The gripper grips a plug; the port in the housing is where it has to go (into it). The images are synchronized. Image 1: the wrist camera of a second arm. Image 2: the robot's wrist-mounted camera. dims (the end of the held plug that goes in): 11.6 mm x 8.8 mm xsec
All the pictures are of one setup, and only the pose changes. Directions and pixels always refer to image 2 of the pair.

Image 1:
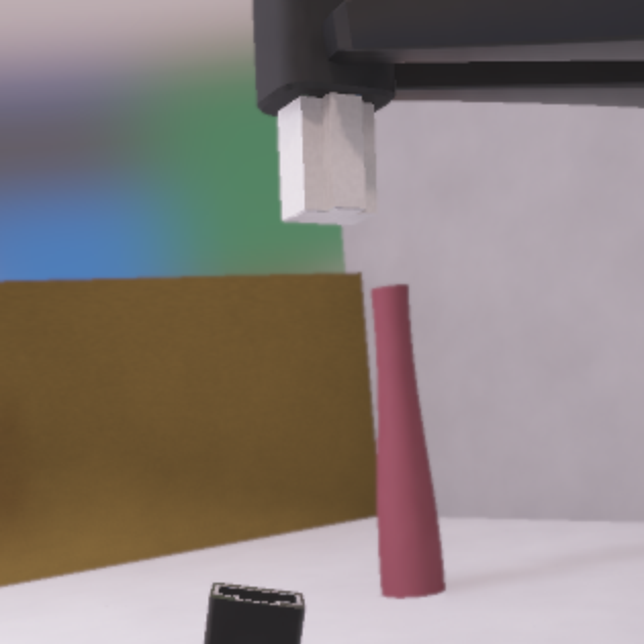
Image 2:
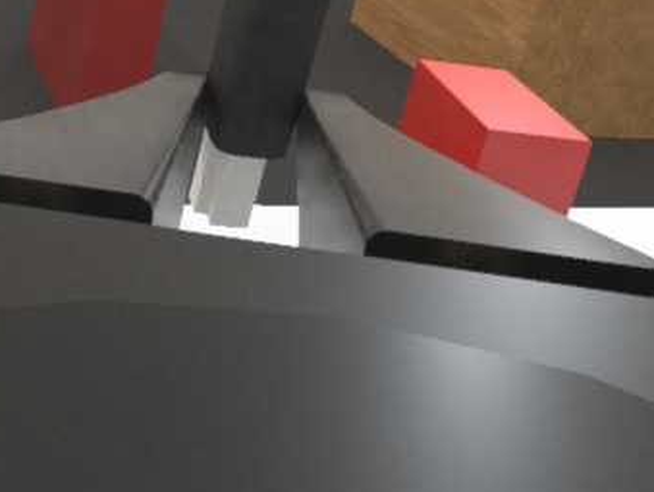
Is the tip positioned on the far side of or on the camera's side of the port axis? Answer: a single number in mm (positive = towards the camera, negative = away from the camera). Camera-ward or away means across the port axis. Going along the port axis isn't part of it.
2.9

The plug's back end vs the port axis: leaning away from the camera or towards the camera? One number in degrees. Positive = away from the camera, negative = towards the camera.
9

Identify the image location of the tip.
(221, 208)

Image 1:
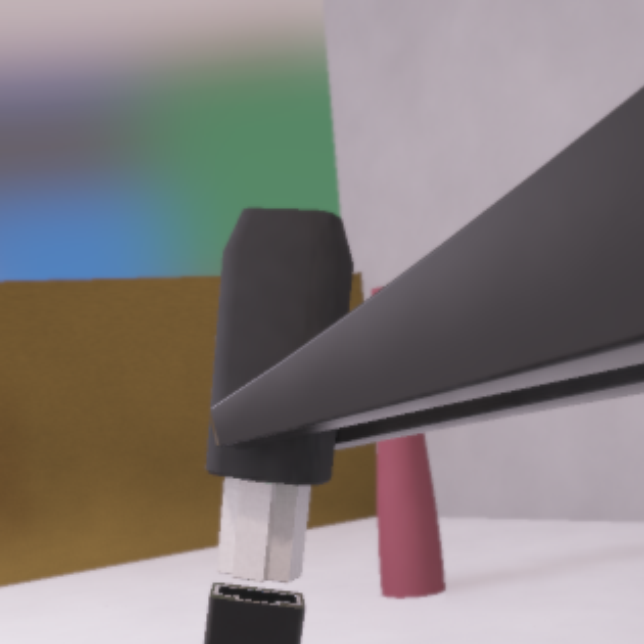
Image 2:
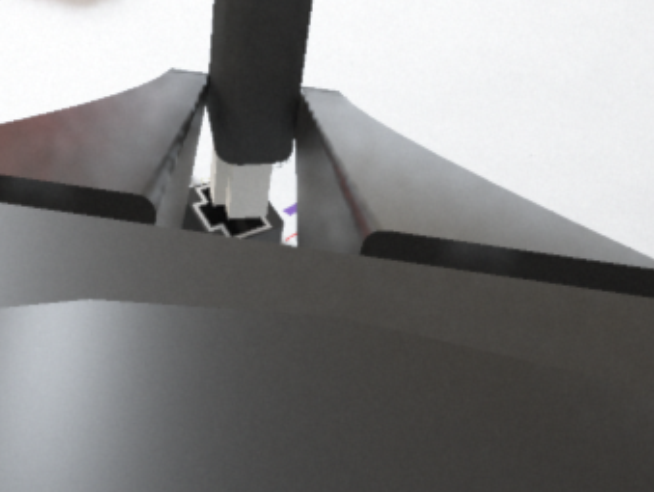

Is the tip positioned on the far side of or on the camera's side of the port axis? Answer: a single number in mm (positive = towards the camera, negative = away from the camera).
-1.0

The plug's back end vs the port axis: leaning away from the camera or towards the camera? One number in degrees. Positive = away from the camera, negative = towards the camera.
1

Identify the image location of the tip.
(241, 193)

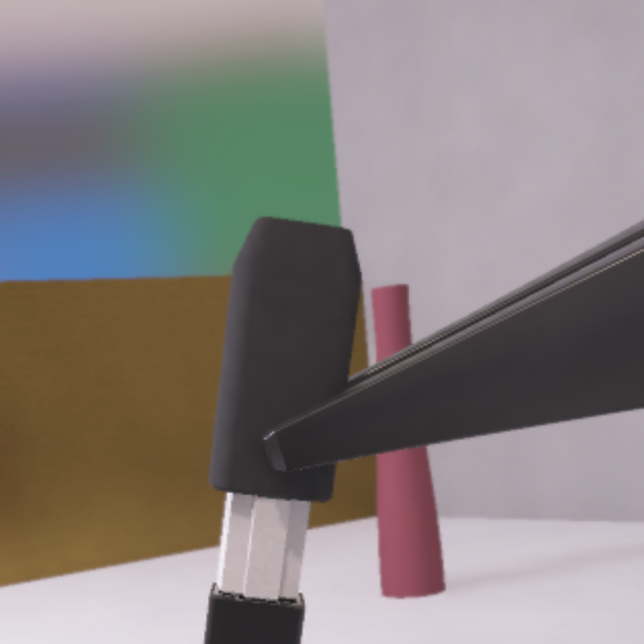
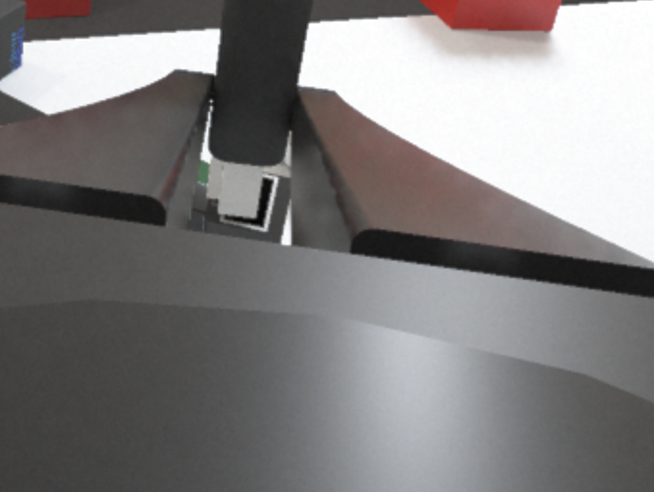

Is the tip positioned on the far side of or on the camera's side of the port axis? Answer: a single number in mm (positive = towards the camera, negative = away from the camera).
-0.4

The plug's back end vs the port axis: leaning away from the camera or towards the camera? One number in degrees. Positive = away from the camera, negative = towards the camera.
0

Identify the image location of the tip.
(238, 192)

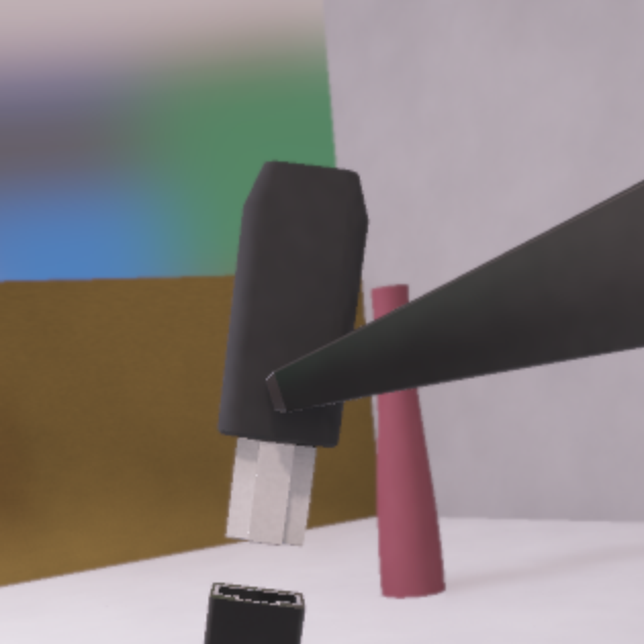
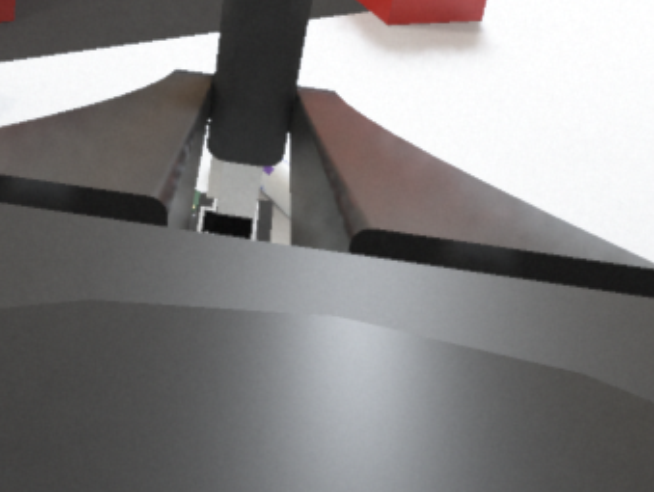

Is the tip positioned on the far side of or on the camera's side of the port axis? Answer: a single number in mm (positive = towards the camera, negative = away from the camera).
0.0

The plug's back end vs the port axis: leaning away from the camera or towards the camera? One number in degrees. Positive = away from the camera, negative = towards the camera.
0

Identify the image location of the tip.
(238, 192)

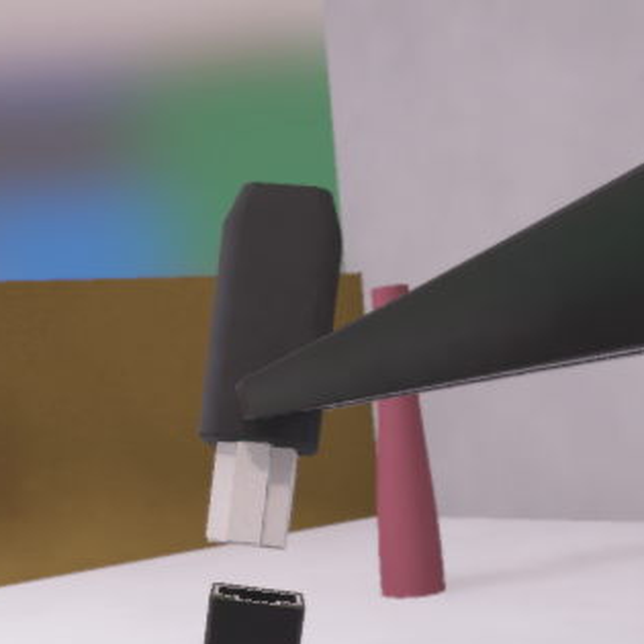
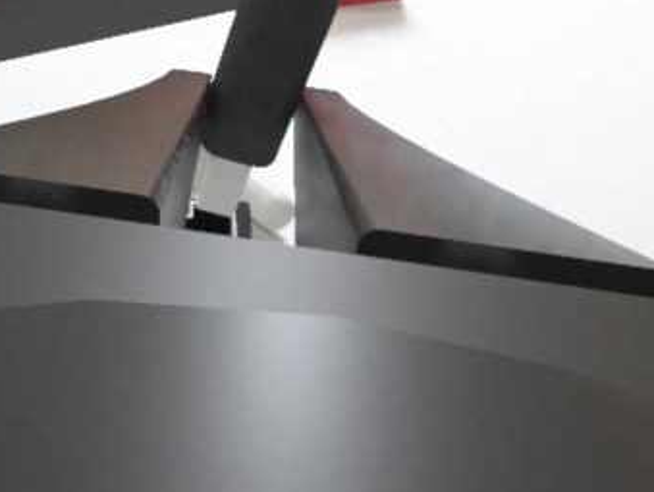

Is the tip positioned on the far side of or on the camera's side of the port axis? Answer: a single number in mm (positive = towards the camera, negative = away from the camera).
-2.6

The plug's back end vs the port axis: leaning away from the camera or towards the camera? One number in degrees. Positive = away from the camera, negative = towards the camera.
1

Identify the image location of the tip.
(217, 189)

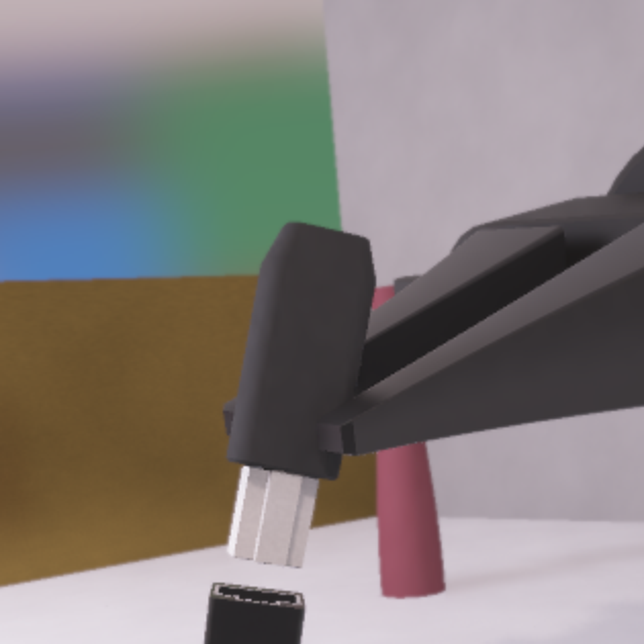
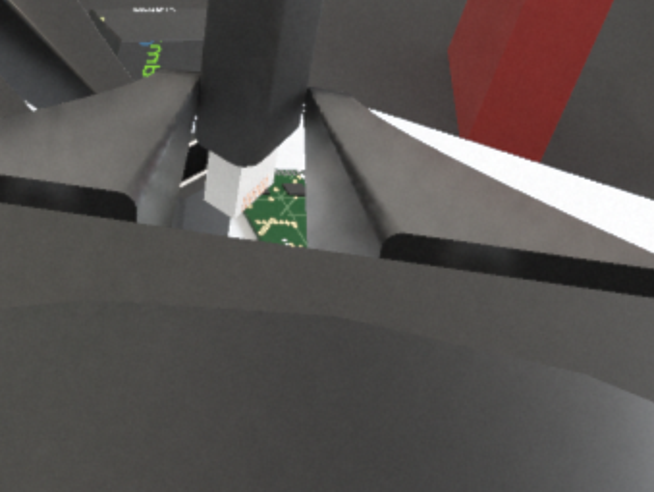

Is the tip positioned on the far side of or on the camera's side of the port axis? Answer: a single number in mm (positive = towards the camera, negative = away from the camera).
9.8

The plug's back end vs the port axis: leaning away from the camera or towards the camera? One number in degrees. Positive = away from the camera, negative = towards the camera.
-5

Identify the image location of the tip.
(238, 192)
